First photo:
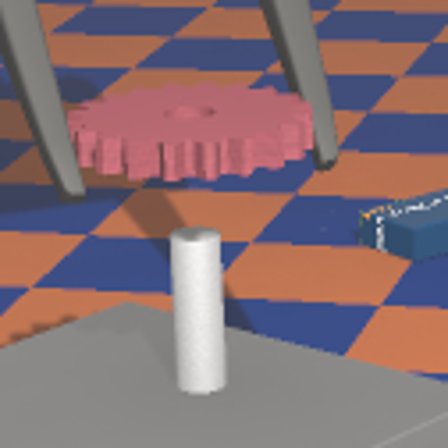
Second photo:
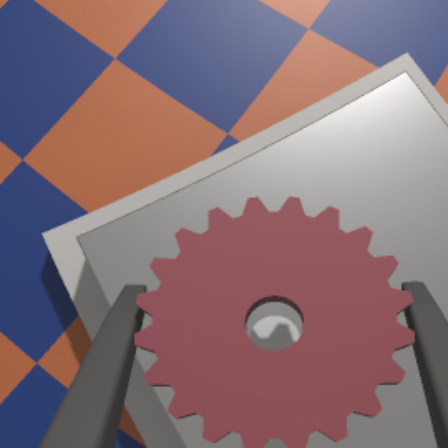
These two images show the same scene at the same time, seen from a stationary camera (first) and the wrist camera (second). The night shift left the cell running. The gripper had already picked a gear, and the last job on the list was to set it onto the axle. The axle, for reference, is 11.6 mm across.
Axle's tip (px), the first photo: [194, 233]
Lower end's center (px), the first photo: [190, 147]
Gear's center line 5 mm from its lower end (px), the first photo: [189, 126]
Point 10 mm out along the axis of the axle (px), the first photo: [192, 191]
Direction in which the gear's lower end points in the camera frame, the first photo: [0.05, 0.98, 0.18]
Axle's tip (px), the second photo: [274, 338]
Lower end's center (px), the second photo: [274, 327]
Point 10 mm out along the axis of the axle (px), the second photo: [274, 333]
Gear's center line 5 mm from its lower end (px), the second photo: [274, 324]
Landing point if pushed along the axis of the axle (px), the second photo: [274, 338]
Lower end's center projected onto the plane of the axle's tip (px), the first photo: [194, 233]
